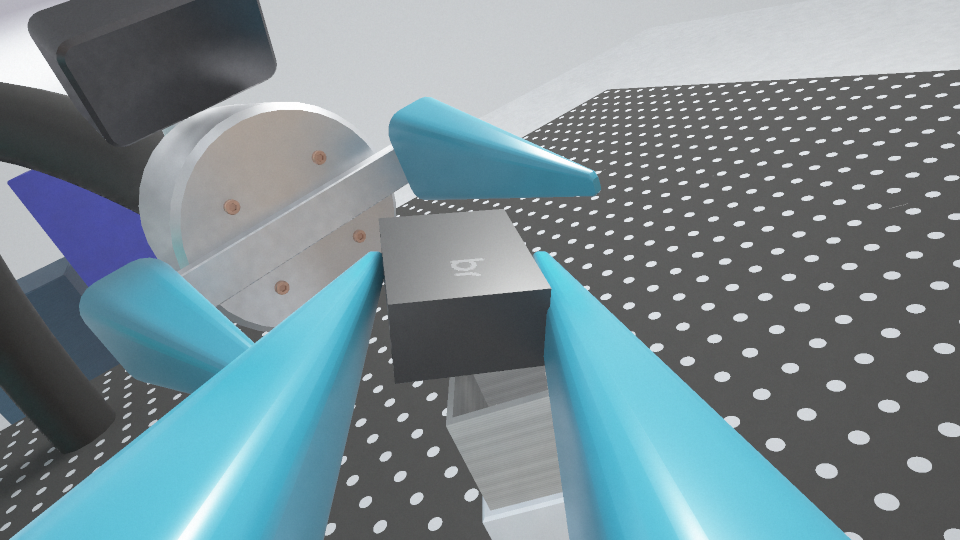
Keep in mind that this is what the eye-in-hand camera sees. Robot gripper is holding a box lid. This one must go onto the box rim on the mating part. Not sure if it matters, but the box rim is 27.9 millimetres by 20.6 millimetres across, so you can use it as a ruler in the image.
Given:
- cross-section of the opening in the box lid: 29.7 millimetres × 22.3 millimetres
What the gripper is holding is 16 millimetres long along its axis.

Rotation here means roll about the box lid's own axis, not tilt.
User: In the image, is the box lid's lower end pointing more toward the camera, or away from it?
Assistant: away
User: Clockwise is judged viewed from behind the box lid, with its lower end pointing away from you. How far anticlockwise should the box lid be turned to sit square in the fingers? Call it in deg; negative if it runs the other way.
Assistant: -11
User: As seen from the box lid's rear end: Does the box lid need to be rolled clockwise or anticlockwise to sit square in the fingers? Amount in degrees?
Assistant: 11 deg clockwise
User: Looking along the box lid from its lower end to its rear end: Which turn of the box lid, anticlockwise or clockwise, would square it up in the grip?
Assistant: anticlockwise
